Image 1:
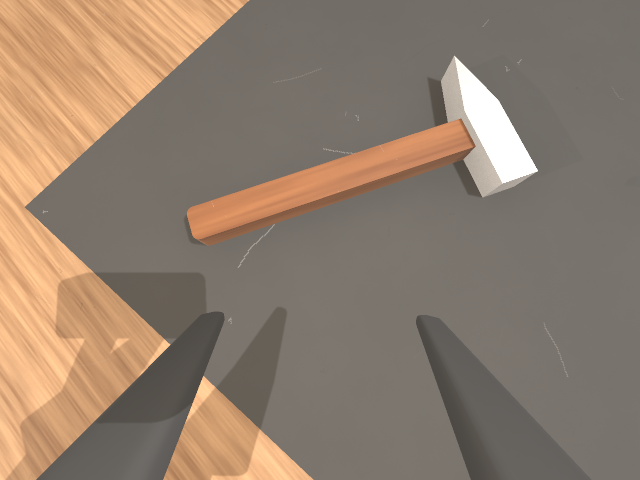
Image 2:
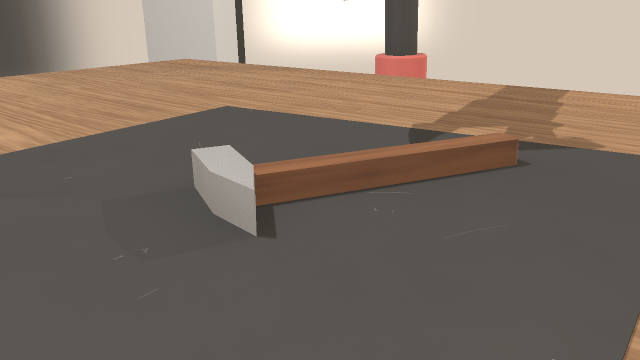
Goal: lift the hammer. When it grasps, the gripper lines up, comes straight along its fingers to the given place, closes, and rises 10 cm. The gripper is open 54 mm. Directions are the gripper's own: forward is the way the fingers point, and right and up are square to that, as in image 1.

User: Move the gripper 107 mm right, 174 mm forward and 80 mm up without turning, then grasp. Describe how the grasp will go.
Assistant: The fingers miss it, and close on air.
